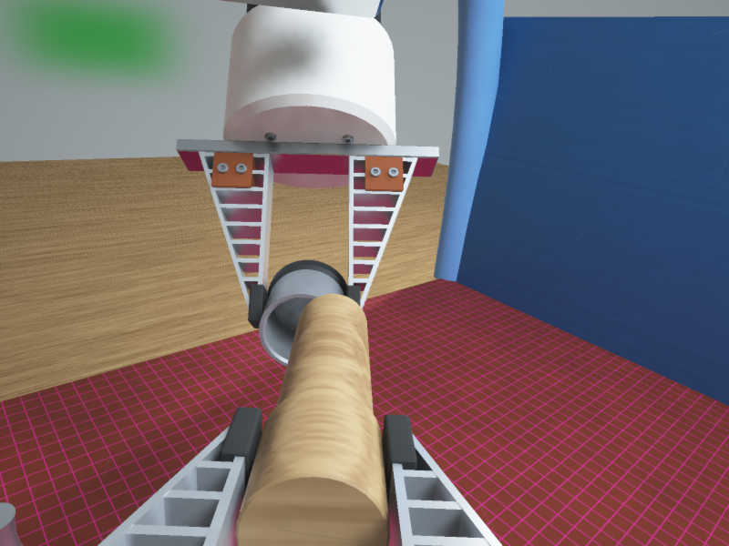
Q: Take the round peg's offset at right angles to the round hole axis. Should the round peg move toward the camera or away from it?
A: away
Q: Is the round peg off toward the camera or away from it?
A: toward
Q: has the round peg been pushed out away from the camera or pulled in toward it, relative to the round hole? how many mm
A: pulled in toward the camera, 15 mm
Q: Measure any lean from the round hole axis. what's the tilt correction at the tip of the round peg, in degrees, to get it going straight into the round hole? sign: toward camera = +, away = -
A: +5.0°
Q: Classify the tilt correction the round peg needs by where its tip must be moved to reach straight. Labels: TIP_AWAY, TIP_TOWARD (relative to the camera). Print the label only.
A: TIP_TOWARD
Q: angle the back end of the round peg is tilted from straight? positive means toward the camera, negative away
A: +5.0°
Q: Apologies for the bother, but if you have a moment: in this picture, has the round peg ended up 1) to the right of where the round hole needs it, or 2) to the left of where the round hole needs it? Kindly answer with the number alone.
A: 1
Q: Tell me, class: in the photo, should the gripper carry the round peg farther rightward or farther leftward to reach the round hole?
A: It should carry it farther leftward.
